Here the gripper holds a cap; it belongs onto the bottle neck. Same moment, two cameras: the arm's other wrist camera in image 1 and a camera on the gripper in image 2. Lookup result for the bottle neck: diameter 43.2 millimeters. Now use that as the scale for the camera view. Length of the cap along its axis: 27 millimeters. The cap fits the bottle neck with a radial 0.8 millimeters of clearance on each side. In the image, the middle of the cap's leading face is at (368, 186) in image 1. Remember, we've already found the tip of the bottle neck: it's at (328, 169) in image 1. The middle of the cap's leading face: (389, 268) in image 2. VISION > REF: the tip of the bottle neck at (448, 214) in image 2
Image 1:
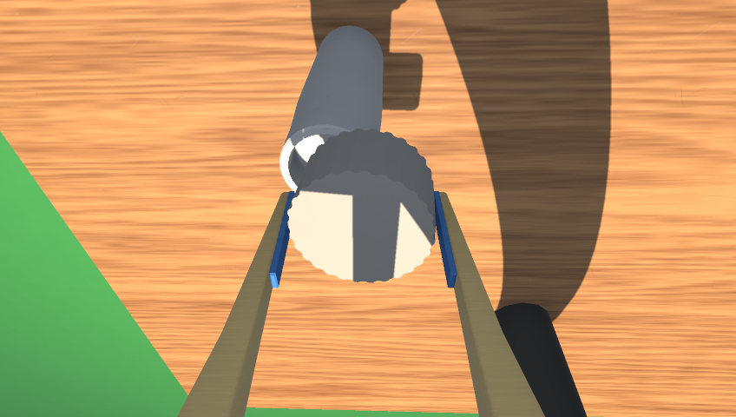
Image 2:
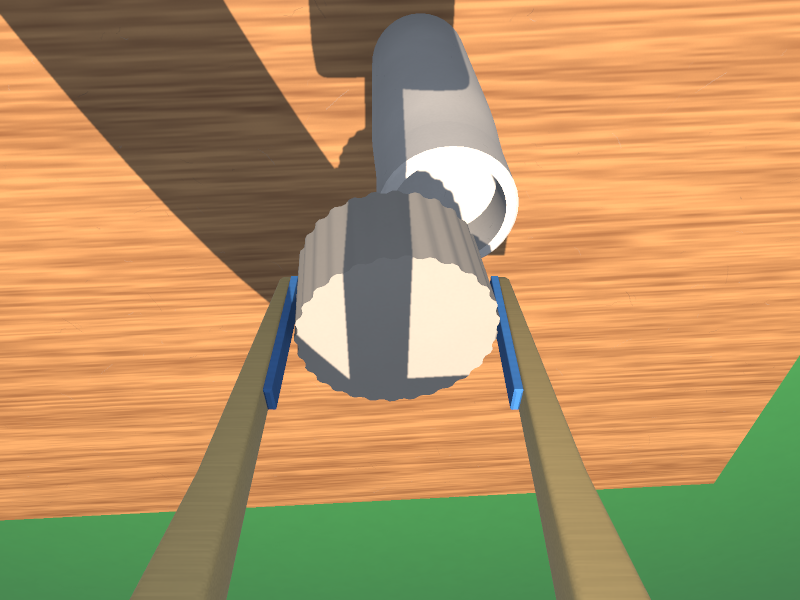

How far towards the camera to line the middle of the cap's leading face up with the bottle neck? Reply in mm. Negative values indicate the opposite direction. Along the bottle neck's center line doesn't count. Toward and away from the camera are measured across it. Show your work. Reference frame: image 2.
Image 2: leading end at (389, 268), bottle neck at (448, 214)
Image 1: leading end at (368, 186), bottle neck at (328, 169)
Let g be the gap along the axis, d the offset away from image 2's camera, and s the offset to the right in image 2
s ≈ -18.9 mm
In image 2 it looks 11.7 mm out along the axis: 0.54 g + 0.83 d + 0.09 s = 11.7
In image 1 it looks 3.2 mm out along the axis: 0.58 g - 0.77 d + 0.28 s = 3.2
Solving: g = 19.4 mm, d = 3.6 mm
So: 3.6

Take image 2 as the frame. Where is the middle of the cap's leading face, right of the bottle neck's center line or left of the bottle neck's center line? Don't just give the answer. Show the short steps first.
Leading end at (389, 268), bottle neck at (448, 214)
Gap along the axis ≈ 19.3 mm
Pushed straight on, it lands at (387, 230)
Its miss has a component of 61.7 px left
Scale that way ≈ 3.26 px/mm
Offset = 61.7 / 3.26 = 18.9 mm
So: left

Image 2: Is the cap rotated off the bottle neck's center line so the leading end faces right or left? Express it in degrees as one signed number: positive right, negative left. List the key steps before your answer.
Leading end at (389, 268)
20 mm back along its center line: (395, 317)
If it were straight, that would be at (391, 317)
The difference has a component of 4.6 px right
At about 3.9 px/mm, that's 4.6 / 3.9 = 1.2 mm
Its back end leans asin(1.2 / 20) = 3° that way, so its leading end points left
So: -3
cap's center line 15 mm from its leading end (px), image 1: (364, 210)
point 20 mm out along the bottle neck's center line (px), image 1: (322, 197)
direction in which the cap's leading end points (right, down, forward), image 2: [-0.10, -0.67, 0.74]
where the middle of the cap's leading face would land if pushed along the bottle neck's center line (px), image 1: (369, 159)

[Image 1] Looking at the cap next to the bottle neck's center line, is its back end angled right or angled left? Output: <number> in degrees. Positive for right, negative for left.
-4

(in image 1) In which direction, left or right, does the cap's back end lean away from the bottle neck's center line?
left

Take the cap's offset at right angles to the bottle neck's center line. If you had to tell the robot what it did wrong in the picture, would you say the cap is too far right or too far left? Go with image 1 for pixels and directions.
I'd say it's too far right.

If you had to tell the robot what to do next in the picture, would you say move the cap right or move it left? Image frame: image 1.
I'd say move it left.
